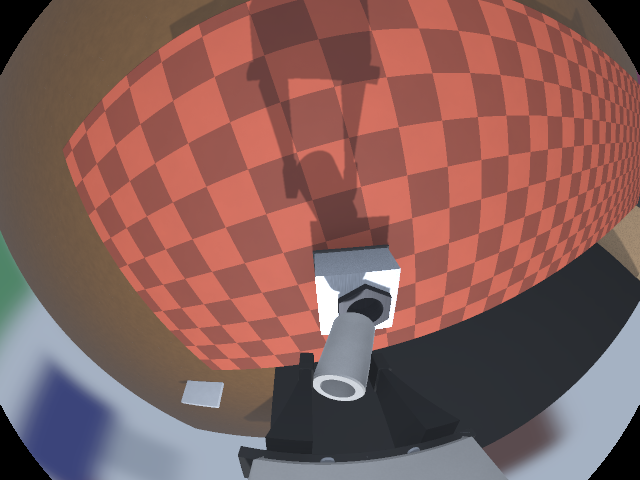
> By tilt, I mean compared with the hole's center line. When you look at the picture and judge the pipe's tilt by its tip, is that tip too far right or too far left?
The tip is too far right.

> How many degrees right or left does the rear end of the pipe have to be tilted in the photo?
17° right.

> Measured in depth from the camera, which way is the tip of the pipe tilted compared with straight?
Away from the camera

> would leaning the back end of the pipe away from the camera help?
yes

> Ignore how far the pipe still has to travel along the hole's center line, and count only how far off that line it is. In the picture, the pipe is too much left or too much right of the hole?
Too much left

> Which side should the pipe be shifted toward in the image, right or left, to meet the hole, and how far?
Right, 14 mm

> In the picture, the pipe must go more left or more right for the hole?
More right

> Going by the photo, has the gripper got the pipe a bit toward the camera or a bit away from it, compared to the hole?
A bit toward the camera, 13 mm.

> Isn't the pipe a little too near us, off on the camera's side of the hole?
Yes

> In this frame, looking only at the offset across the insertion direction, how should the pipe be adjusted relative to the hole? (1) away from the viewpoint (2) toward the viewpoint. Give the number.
1
